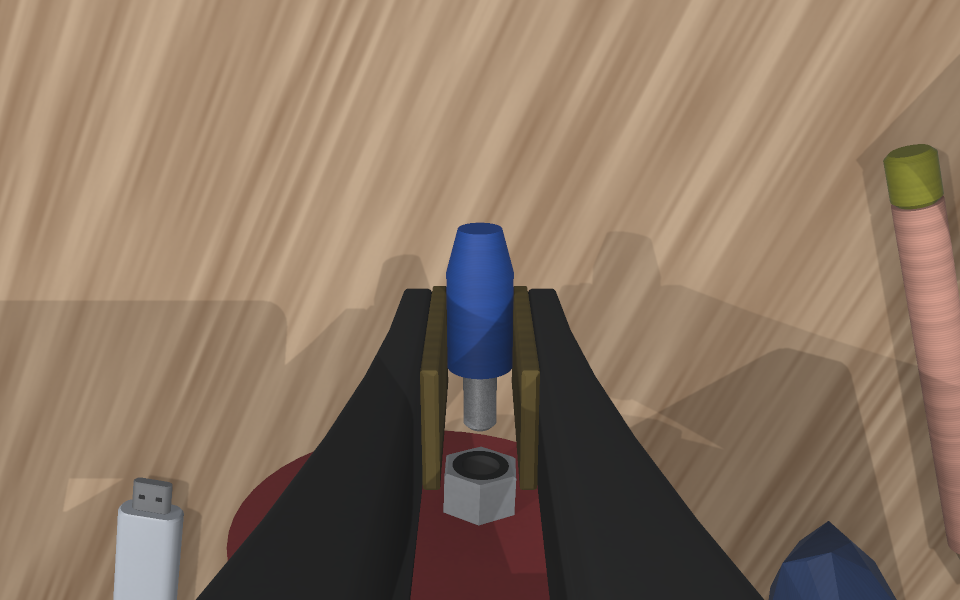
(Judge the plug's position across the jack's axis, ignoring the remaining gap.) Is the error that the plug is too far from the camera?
Yes
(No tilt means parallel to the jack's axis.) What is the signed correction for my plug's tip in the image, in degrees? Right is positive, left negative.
-2.1°
